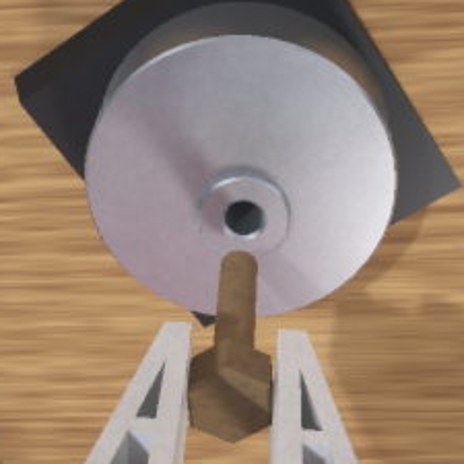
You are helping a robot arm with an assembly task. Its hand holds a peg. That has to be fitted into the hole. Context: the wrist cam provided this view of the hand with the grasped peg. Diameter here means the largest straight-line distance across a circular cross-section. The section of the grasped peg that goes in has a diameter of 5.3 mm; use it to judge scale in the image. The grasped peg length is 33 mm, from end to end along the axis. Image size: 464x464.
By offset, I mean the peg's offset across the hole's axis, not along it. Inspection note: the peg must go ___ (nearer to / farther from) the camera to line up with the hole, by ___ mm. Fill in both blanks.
Nearer to, 4.0 mm

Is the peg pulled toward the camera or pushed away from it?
pushed
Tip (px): x=239, y=266
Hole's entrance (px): x=243, y=220
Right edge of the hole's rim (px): x=263, y=221
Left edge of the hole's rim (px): x=224, y=218
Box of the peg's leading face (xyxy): [220, 250, 257, 282]

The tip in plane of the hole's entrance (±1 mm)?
No
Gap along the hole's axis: 6.7 mm
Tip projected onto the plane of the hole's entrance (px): x=240, y=243
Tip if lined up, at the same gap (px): x=242, y=242
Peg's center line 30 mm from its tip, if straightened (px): x=230, y=392
